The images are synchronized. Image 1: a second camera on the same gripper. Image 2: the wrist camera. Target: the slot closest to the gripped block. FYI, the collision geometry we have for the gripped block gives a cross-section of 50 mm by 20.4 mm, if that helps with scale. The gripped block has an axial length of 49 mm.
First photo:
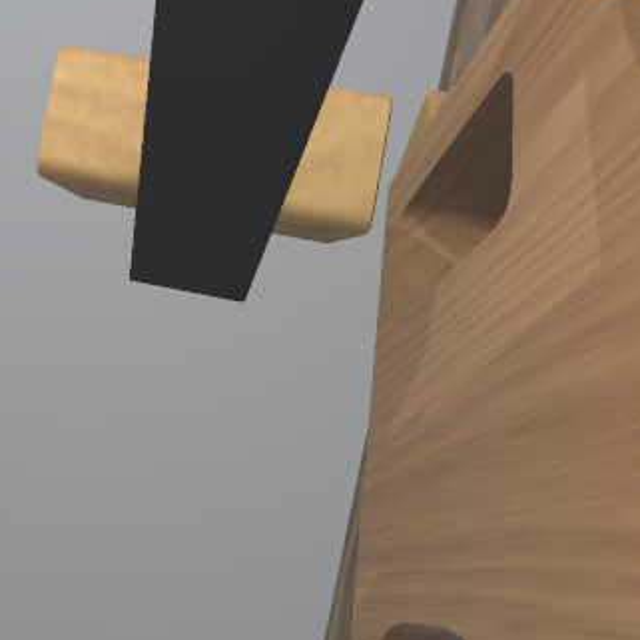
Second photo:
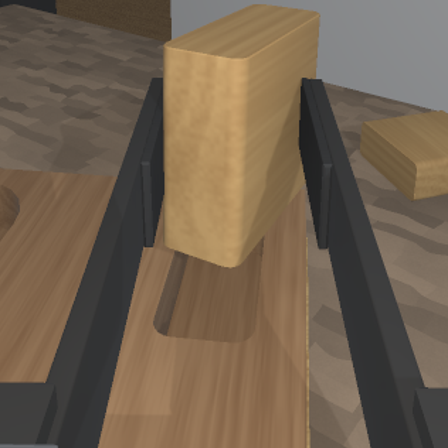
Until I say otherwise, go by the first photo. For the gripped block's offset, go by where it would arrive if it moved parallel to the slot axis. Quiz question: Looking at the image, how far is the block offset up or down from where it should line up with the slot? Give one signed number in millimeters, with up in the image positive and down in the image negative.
+3 mm
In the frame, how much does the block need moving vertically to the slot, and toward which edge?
3 mm, toward the bottom edge
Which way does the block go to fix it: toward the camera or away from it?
Toward the camera, 8 mm.
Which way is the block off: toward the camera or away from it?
Away from the camera, 8 mm.
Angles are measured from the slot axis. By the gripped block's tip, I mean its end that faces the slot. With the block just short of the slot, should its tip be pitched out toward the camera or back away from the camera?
Back away from the camera
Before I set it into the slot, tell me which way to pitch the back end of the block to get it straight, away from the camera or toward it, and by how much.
Toward the camera by 2°
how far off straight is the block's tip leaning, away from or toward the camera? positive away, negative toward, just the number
-2°
